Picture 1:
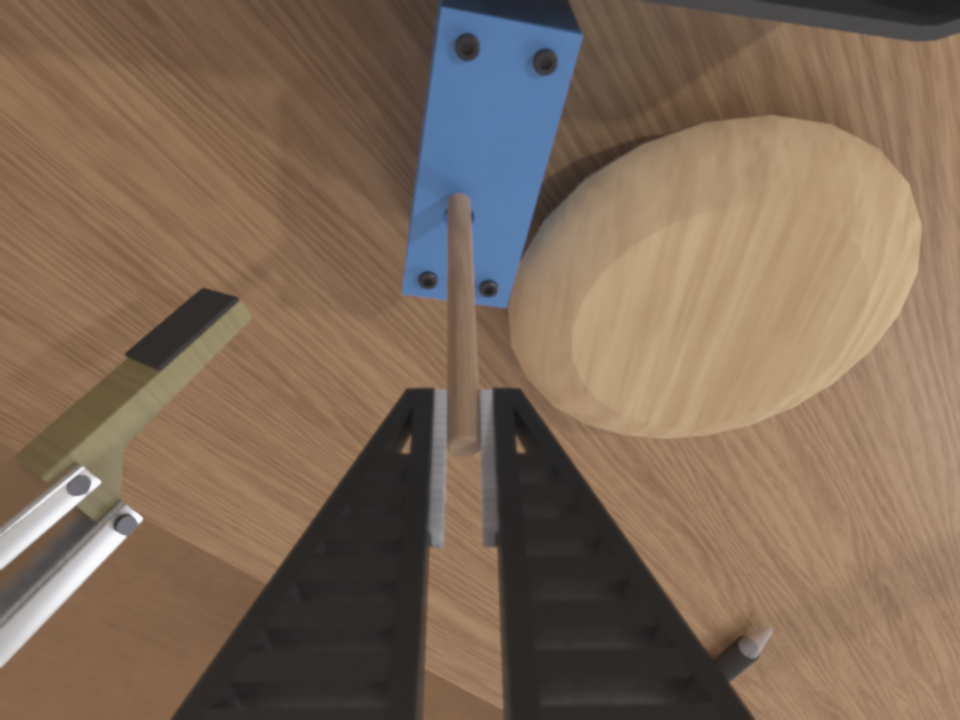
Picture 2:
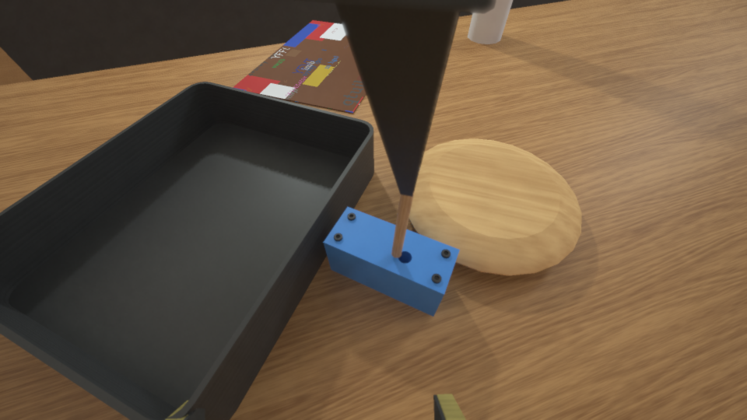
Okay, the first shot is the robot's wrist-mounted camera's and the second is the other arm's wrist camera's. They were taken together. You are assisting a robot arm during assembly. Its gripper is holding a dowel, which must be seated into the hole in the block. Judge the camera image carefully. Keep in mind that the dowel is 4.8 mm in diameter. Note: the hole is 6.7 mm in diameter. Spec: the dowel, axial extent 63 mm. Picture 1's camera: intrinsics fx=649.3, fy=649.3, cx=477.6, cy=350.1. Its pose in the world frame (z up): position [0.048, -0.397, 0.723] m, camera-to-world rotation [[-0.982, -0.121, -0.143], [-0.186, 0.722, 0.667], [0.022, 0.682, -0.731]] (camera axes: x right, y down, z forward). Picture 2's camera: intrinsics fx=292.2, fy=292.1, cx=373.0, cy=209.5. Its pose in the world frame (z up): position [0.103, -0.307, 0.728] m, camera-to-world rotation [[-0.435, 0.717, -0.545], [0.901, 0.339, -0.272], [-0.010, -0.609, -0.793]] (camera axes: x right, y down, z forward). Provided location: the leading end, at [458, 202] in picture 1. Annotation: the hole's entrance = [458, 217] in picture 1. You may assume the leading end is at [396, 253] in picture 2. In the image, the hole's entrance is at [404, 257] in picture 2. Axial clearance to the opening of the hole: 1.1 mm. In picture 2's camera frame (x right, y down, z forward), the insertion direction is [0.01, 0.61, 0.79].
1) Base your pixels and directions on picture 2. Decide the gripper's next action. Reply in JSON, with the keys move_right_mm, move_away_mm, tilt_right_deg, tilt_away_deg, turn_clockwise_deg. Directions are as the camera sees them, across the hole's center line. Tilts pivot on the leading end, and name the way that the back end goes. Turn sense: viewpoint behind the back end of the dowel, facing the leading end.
{"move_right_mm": 4.3, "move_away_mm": -0.5, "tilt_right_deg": -2, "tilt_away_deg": 0, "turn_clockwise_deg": 0}
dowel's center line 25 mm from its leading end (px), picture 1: [460, 277]
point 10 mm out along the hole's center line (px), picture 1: [458, 243]
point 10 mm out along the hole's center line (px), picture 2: [406, 246]
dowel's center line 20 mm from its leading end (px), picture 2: [400, 231]
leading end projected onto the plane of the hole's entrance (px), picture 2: [396, 255]
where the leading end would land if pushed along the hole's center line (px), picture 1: [458, 199]

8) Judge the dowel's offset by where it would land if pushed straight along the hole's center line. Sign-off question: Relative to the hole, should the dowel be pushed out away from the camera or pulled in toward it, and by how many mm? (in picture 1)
Out away from the camera, 4 mm

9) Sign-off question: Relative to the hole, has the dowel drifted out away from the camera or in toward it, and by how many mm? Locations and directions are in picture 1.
In toward the camera, 4 mm
